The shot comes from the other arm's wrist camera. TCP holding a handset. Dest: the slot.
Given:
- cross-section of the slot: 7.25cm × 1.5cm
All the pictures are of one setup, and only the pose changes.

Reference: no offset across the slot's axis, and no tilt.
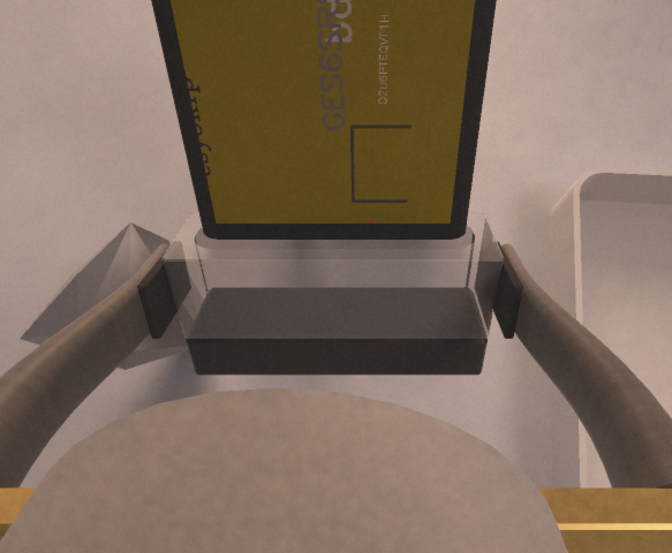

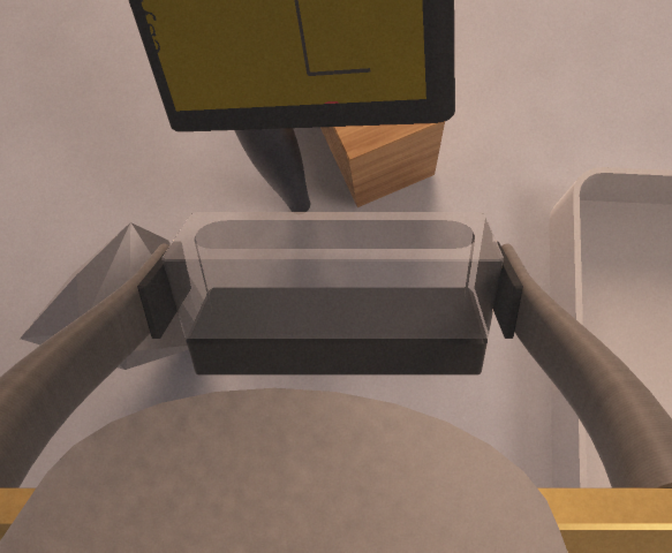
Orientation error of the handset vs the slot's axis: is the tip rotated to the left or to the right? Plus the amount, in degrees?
right, 6 degrees
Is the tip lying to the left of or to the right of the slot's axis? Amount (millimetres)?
left, 5.8 mm

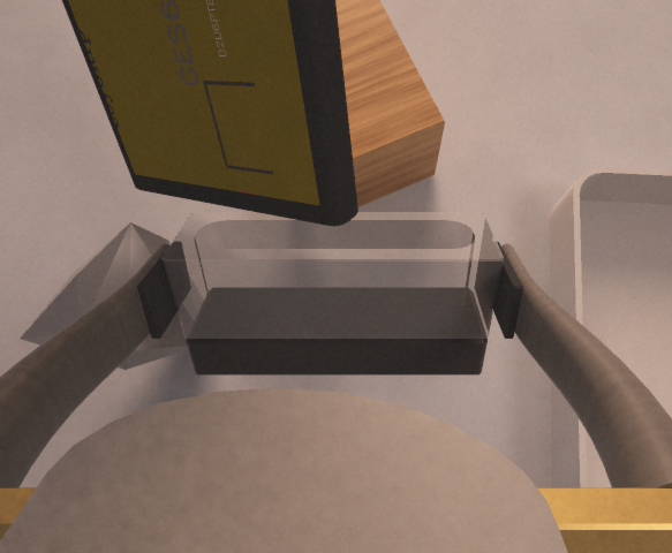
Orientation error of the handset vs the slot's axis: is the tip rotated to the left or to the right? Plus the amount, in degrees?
right, 5 degrees
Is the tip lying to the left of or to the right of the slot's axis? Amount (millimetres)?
left, 23.7 mm

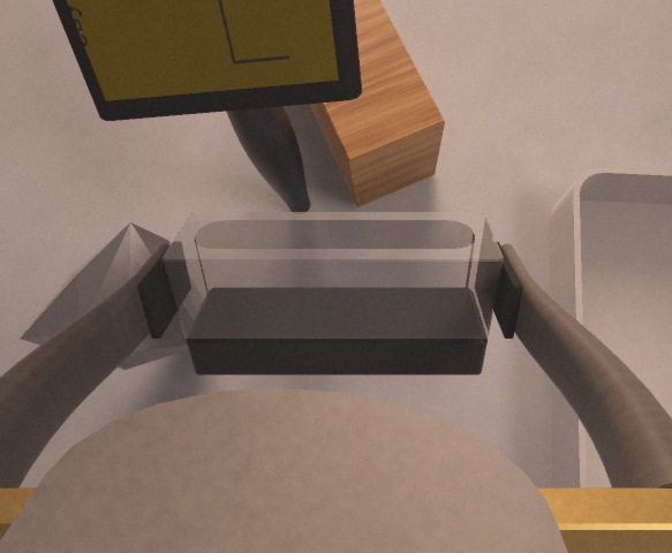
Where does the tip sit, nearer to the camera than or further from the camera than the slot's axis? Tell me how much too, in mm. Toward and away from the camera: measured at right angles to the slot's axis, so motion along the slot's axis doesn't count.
further, 20.4 mm
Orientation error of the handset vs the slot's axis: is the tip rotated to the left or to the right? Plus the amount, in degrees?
right, 5 degrees
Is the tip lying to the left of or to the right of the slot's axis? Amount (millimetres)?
left, 23.0 mm

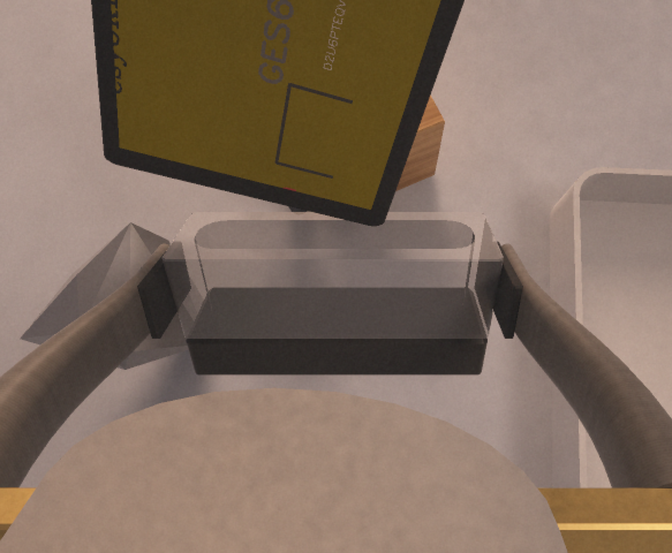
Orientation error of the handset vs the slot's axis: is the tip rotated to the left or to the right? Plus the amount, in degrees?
left, 15 degrees
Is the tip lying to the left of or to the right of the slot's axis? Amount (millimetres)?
left, 19.5 mm

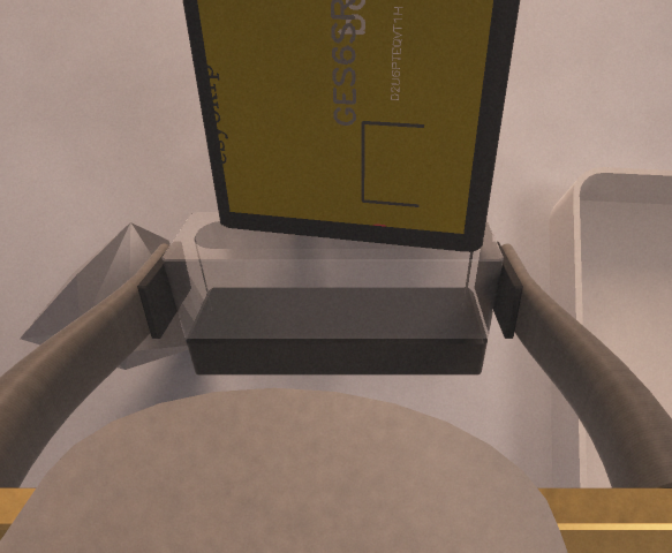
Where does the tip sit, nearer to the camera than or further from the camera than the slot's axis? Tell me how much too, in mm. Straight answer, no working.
nearer, 3.0 mm
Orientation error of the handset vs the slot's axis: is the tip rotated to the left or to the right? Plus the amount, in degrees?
left, 1 degree
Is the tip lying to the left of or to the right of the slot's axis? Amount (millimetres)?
right, 3.1 mm

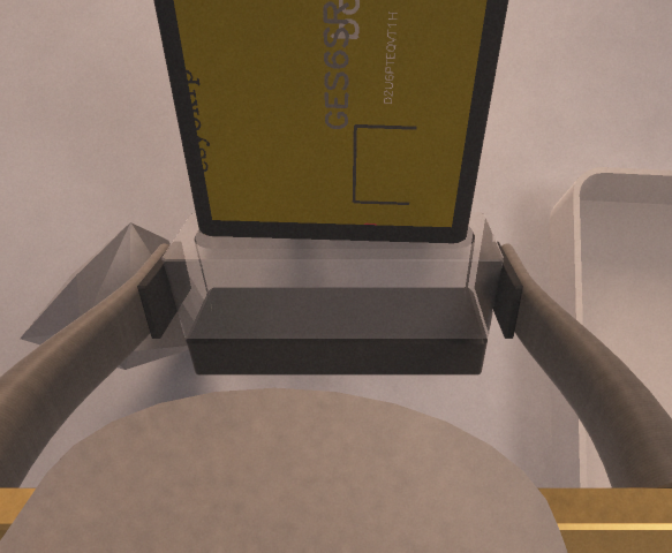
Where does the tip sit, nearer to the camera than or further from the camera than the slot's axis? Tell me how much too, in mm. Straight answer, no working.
nearer, 2.2 mm
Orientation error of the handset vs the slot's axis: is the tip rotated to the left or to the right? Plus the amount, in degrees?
left, 2 degrees
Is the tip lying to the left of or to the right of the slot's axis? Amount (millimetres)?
left, 0.3 mm

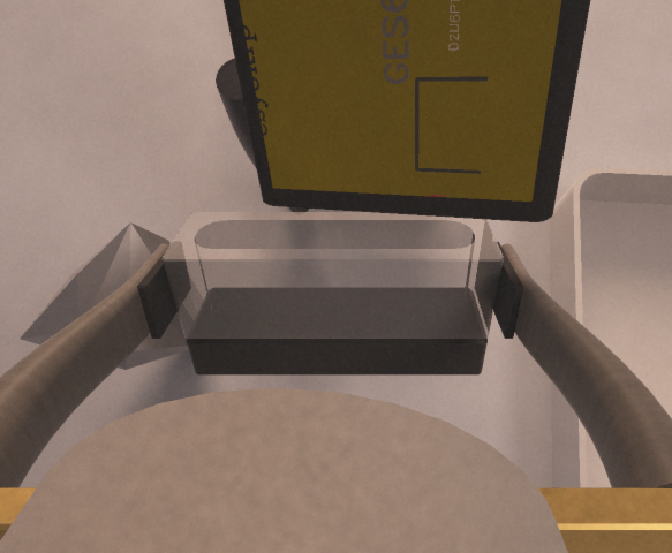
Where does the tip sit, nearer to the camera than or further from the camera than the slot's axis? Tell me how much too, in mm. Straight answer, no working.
nearer, 8.4 mm
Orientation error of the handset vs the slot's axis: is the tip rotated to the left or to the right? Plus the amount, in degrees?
right, 3 degrees
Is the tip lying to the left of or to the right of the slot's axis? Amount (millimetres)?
right, 15.7 mm
